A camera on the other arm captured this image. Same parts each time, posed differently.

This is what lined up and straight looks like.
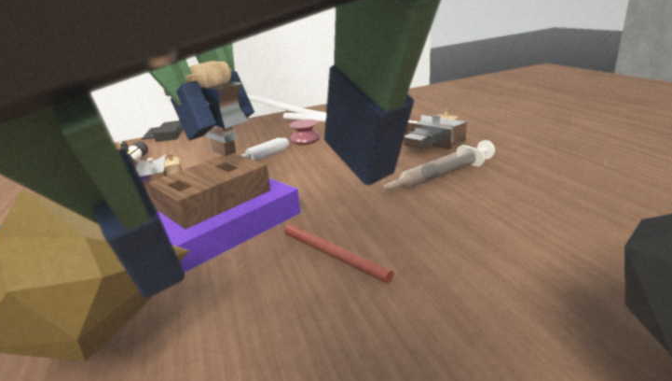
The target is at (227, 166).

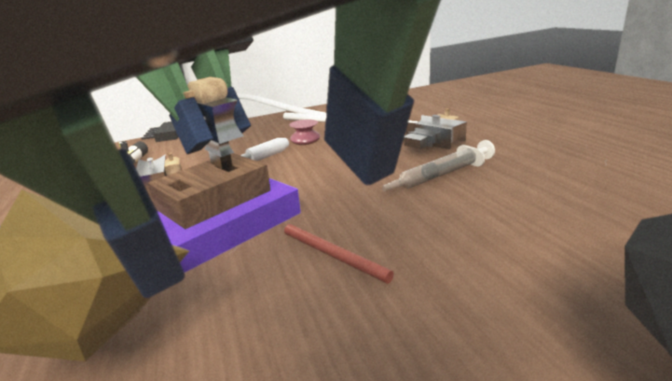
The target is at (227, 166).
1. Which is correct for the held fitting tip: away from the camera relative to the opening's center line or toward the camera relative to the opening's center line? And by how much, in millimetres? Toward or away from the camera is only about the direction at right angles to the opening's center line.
away, 4.5 mm
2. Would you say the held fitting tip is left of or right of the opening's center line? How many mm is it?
left, 2.9 mm
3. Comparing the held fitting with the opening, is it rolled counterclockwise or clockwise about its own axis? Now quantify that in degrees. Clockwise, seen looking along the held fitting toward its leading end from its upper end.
clockwise, 4 degrees
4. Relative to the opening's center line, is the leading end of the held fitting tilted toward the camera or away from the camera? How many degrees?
0 degrees
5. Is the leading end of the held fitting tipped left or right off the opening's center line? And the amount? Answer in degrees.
0 degrees
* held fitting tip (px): (221, 164)
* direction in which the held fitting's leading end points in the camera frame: [0.12, 0.90, 0.41]

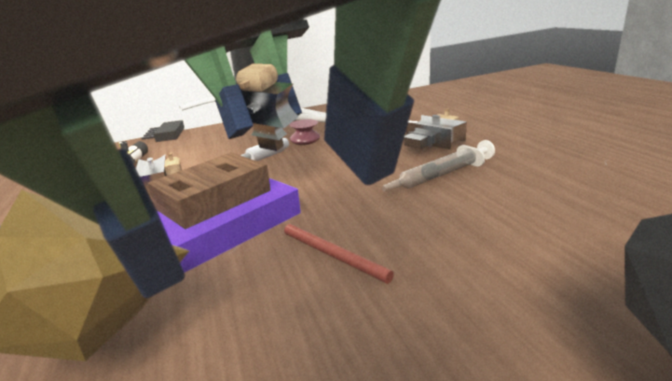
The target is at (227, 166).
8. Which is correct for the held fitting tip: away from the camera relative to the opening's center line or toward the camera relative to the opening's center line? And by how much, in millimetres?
away, 14.0 mm
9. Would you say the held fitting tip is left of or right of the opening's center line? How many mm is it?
right, 27.5 mm
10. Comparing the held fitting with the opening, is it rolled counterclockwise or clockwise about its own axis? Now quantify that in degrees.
counterclockwise, 13 degrees
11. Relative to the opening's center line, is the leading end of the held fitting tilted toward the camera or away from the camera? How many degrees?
away, 8 degrees
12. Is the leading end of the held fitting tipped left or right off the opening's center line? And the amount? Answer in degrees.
right, 4 degrees
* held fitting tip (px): (271, 147)
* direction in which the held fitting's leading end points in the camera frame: [0.17, 0.82, 0.54]

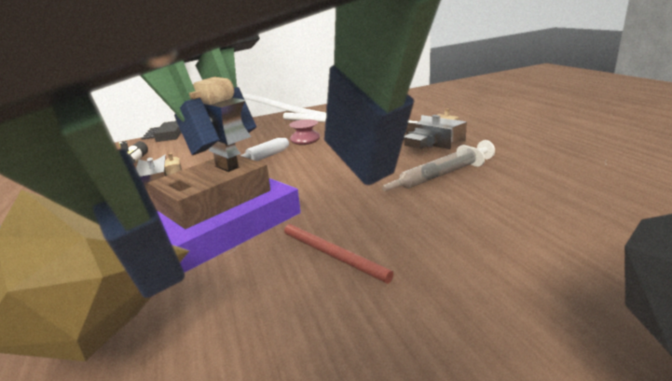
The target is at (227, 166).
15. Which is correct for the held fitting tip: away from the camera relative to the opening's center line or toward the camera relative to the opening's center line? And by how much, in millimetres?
away, 0.1 mm
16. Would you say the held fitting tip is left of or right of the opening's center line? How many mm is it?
left, 0.1 mm
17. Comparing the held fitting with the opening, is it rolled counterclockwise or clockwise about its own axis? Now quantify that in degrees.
0 degrees
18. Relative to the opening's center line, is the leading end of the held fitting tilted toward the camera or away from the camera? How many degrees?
0 degrees
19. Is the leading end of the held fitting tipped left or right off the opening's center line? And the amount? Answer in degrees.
0 degrees
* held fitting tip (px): (226, 166)
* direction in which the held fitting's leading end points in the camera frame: [0.12, 0.90, 0.43]

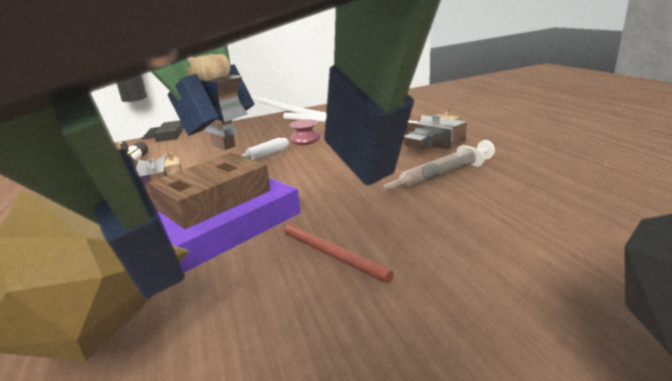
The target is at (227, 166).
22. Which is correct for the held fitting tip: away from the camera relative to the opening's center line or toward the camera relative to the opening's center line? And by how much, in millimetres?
toward, 0.2 mm
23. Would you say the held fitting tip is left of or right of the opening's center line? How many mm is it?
right, 0.2 mm
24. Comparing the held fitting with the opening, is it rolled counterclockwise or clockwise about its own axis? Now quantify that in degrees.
0 degrees
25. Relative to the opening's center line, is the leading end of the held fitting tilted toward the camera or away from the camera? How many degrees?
0 degrees
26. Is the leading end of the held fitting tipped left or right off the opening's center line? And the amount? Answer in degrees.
0 degrees
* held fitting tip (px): (223, 146)
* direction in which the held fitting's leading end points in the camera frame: [0.12, 0.90, 0.42]
